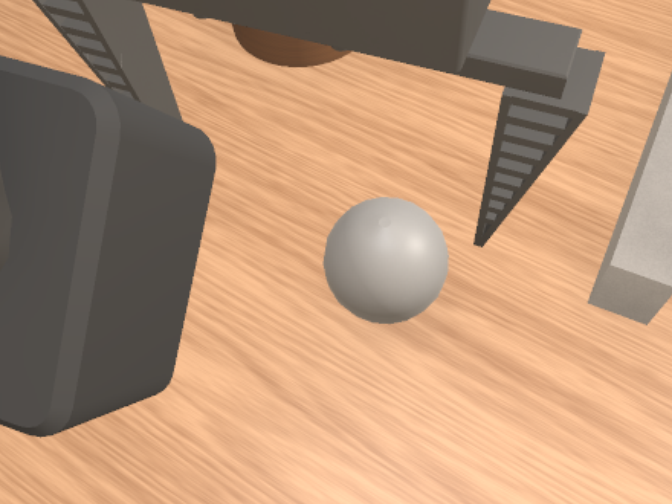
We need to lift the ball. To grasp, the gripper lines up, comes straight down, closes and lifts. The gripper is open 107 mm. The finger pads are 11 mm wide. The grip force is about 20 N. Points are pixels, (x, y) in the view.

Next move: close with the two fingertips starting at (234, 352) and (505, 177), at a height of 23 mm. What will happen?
It's held firmly, and lifts cleanly.
